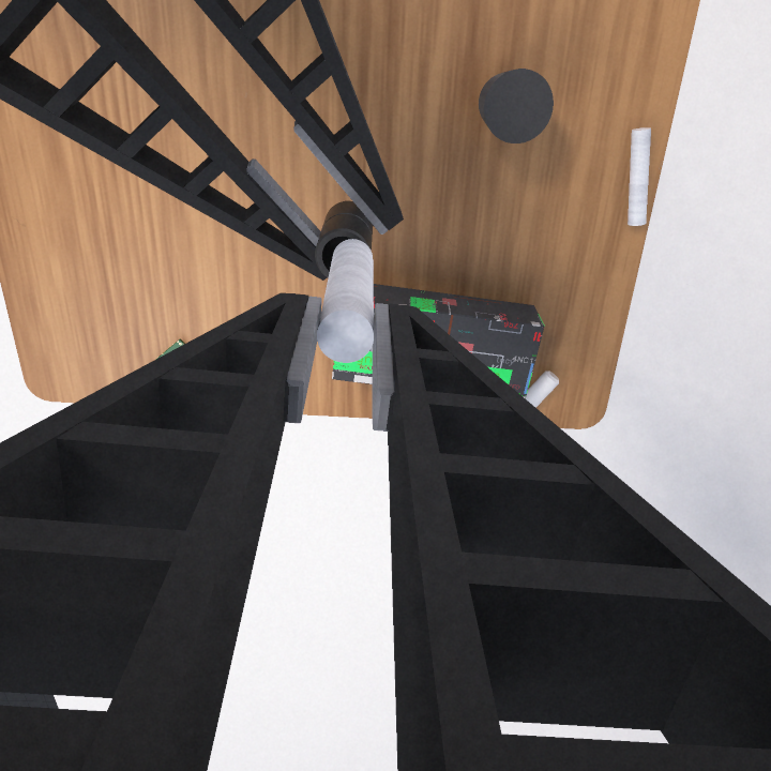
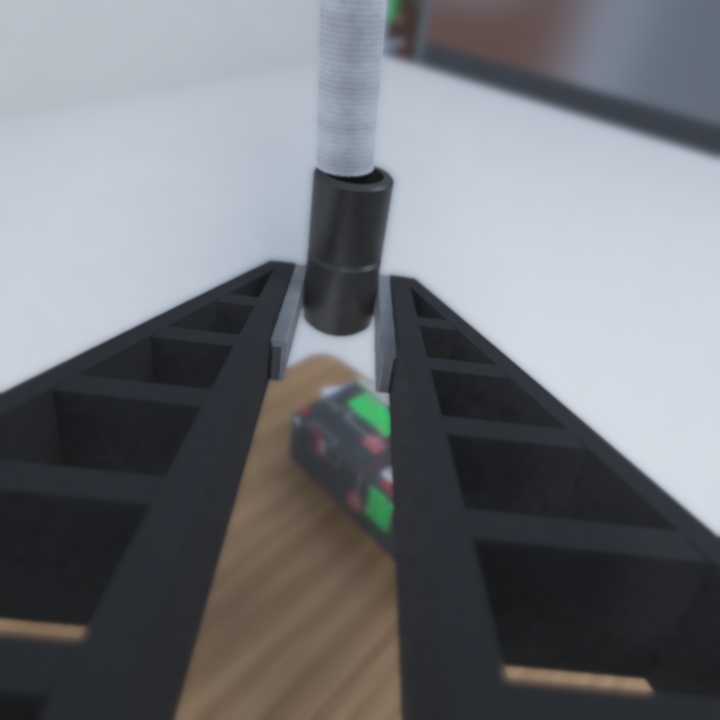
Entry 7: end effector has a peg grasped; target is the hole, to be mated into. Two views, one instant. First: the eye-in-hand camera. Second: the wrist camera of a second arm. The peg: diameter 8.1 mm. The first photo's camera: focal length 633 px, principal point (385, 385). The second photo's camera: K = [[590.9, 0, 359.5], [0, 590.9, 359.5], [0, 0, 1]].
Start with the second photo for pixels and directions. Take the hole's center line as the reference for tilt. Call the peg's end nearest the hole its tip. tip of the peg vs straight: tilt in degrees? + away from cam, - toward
+2°
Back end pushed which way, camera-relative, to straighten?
Away from the camera.
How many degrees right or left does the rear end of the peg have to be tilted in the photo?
3° right.
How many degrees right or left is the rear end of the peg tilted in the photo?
3° left.
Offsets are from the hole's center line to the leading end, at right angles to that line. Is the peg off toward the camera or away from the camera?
away from the camera
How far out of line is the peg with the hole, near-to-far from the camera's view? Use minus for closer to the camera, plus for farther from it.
+1.6 mm
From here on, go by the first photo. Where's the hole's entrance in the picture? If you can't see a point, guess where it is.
(342, 256)
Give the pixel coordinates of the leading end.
(352, 259)
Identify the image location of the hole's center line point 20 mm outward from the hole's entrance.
(335, 292)
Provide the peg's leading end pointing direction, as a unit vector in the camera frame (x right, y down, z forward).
[-0.02, -0.44, 0.90]
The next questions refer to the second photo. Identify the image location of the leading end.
(344, 165)
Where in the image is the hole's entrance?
(354, 173)
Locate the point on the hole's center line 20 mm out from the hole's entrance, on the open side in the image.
(373, 4)
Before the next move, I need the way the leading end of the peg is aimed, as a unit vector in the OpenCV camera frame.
[-0.07, 0.79, 0.61]
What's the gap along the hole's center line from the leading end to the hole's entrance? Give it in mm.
0.4 mm
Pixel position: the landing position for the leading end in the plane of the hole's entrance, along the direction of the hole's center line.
(344, 168)
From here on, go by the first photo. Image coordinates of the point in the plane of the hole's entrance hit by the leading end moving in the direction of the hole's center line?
(352, 258)
